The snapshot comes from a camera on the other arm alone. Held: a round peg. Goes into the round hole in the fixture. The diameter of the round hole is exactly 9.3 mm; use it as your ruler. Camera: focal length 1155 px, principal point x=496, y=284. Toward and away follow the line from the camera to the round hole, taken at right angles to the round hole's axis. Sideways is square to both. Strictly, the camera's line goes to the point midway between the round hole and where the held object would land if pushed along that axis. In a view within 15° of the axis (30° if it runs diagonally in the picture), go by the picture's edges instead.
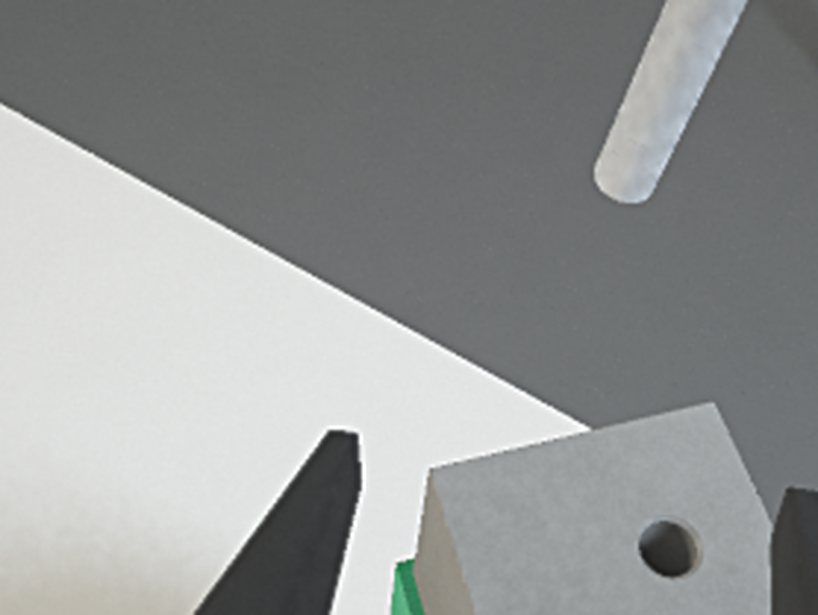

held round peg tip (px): x=621, y=184
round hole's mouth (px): x=669, y=546
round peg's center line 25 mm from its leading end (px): x=695, y=25
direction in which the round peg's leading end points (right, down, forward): [-0.23, 0.62, 0.75]
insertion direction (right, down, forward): [-0.12, 0.58, 0.81]
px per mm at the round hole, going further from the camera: 5.8

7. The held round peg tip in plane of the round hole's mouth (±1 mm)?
no
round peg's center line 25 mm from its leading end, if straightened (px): x=669, y=31
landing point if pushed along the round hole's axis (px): x=548, y=416

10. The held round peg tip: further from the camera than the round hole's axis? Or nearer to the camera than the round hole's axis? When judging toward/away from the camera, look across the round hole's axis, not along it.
further

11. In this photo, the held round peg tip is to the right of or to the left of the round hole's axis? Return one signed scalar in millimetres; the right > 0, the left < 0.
-26

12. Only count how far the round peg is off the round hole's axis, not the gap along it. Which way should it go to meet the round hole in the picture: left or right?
Right

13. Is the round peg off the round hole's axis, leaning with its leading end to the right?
no

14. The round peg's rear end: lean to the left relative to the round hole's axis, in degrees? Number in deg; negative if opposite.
-4.7

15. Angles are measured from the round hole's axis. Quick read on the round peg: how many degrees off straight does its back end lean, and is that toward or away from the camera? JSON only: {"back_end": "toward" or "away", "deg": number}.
{"back_end": "away", "deg": 6.3}

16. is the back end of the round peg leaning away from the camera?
yes
